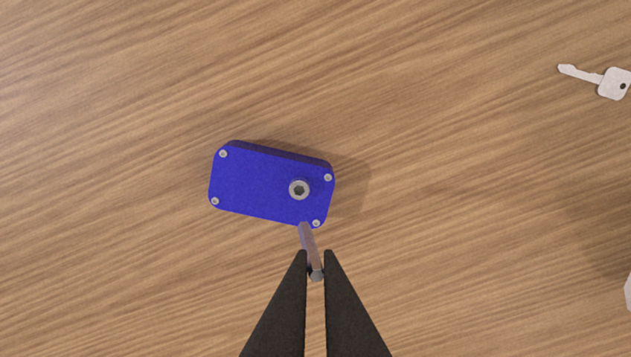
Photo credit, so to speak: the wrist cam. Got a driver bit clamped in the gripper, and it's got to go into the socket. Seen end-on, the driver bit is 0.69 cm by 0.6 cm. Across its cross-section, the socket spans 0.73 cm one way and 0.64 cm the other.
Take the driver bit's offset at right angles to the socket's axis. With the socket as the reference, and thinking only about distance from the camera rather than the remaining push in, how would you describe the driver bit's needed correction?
Closer to the camera
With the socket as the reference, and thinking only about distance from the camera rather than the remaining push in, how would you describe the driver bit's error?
Further from the camera than the target
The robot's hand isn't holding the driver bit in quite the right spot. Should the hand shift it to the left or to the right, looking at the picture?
It should shift it to the left.
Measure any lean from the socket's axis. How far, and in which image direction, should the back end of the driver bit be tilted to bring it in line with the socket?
9° to the left
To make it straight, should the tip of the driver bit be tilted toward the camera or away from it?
The tip should be tilted 2° away from the camera.
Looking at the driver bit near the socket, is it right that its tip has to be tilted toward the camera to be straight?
No
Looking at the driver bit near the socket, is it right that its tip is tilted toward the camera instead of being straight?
Yes
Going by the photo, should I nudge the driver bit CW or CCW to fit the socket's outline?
Nudge it 13° CW.
